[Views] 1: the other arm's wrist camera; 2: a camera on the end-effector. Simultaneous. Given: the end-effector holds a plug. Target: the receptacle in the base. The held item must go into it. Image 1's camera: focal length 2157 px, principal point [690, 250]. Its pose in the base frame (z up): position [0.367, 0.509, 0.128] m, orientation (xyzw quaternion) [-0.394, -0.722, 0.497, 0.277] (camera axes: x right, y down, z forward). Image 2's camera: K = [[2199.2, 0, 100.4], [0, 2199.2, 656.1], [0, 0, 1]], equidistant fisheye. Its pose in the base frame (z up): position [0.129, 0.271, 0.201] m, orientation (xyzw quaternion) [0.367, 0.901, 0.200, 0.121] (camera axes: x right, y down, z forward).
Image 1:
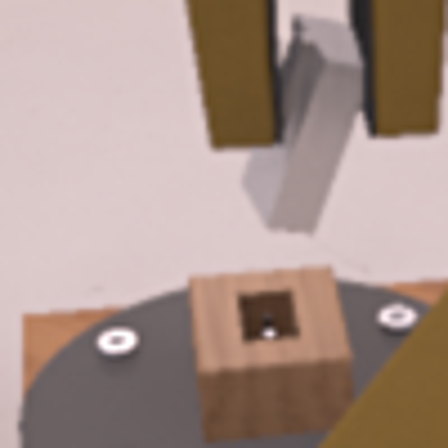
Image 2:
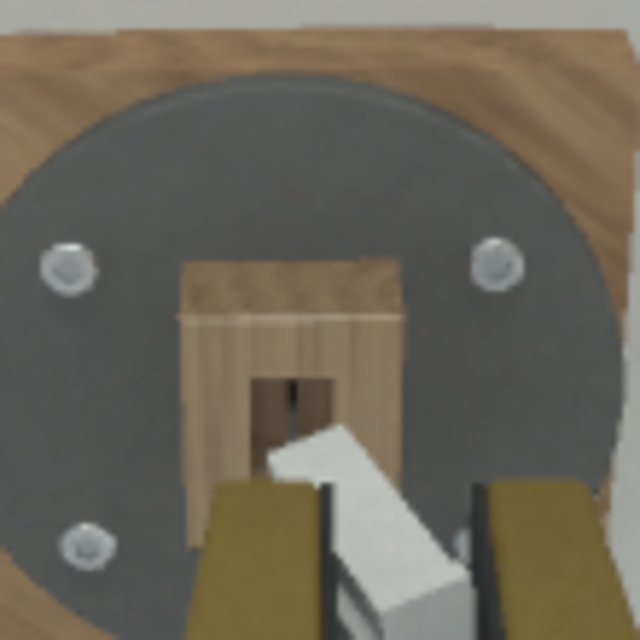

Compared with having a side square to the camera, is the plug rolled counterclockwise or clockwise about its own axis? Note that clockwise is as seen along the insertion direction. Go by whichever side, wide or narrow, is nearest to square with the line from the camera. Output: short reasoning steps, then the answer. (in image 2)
Across its tip, its midline runs from [280, 508] to [354, 478]
Square to the camera, that would run from [284, 517] to [350, 469]
So it's rolled about 18° clockwise
Final answer: clockwise
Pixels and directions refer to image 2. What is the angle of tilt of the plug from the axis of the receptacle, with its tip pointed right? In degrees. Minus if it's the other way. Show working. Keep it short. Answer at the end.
Tip at [317, 493]
20 mm back along its center line: [413, 625]
If it were straight, that would be at [322, 637]
The difference has a component of 91.8 px right
At about 13.41 px/mm, that's 91.8 / 13.41 = 6.8 mm
Its back end leans asin(6.8 / 20) = 20° that way, so its tip points left
Final answer: -20
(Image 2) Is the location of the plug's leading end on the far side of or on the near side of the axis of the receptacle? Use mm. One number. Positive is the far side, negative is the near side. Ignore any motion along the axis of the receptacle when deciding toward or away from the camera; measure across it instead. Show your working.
Image 2: tip at [317, 493], receptacle at [292, 437]
Image 1: tip at [276, 210], receptacle at [268, 315]
Let g be the gap along the axis, d the offset away from image 2's camera, and s the offset to the right in image 2
s ≈ 2.0 mm
In image 2 it looks 4.5 mm out along the axis: 0.51 g + 0.86 d - 0.01 s = 4.5
In image 1 it looks 13.5 mm out along the axis: 0.85 g - 0.53 d + 0.04 s = 13.5
Solving: g = 13.9 mm, d = -3.0 mm
Final answer: -3.0
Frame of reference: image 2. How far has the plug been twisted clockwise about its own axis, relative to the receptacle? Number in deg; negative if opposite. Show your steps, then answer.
Across its tip, its midline runs from [280, 508] to [354, 478]
Matched to the receptacle, that would run from [279, 500] to [355, 485]
So it's rolled about 13° counterclockwise
Final answer: -13
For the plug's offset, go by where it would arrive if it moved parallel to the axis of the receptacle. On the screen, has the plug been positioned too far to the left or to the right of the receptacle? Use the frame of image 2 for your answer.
It has been positioned too far to the right.
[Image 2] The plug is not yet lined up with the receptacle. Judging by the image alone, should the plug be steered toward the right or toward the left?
Toward the left
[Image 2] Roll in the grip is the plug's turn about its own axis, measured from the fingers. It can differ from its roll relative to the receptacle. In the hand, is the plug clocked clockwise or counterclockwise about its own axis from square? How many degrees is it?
counterclockwise, 13°
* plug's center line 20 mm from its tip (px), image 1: [324, 74]
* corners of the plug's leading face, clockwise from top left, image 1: [239, 184], [287, 191], [313, 236], [265, 230]
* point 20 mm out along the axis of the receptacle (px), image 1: [260, 181]
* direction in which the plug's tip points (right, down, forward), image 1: [-0.38, 0.84, 0.38]
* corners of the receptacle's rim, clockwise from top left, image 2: [249, 378], [334, 377], [333, 495], [251, 496]
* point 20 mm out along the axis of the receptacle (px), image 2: [294, 565]
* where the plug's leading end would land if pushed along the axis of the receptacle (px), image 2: [314, 407]
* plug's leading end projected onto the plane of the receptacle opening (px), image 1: [281, 302]
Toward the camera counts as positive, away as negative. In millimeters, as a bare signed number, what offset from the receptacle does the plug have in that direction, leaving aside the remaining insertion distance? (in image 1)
-3.2
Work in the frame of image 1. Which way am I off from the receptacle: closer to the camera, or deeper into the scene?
Deeper into the scene.
